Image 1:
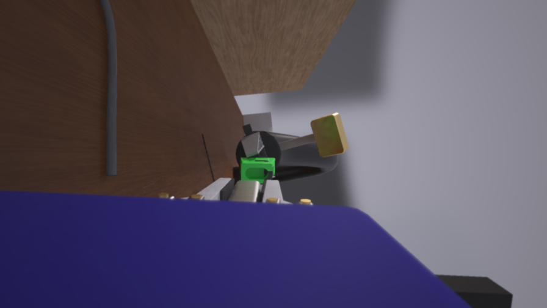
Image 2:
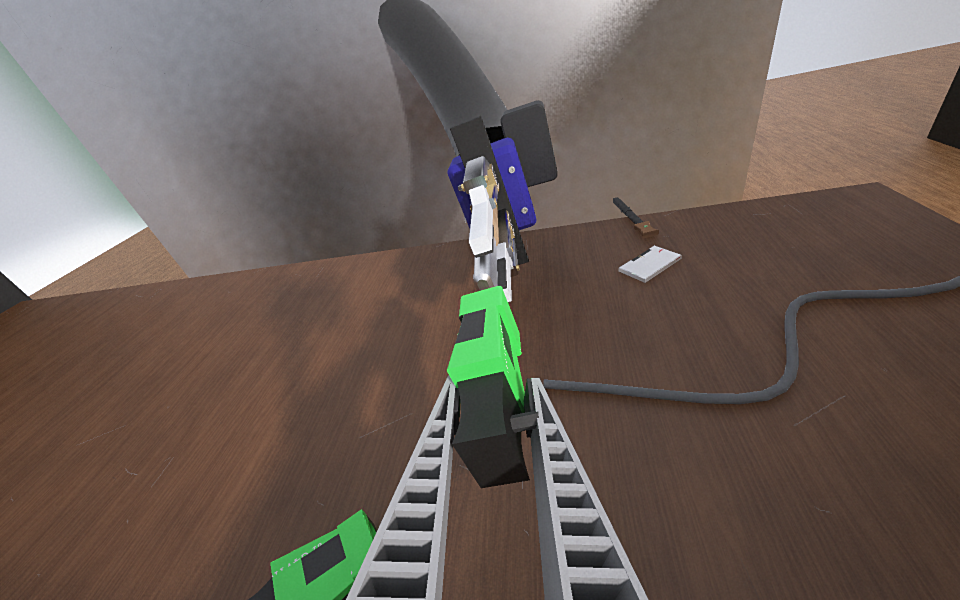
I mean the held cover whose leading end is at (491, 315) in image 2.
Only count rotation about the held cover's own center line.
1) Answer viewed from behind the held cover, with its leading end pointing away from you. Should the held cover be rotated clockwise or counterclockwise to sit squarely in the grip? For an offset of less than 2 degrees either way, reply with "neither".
Clockwise
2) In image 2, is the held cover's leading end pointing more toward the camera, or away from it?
Away
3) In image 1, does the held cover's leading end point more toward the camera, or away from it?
Toward
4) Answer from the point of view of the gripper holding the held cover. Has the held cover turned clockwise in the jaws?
No
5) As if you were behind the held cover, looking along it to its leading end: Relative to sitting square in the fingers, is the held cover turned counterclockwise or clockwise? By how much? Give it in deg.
Counterclockwise, 21 degrees
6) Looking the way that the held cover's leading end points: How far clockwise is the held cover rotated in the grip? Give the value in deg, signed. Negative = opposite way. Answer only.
-21
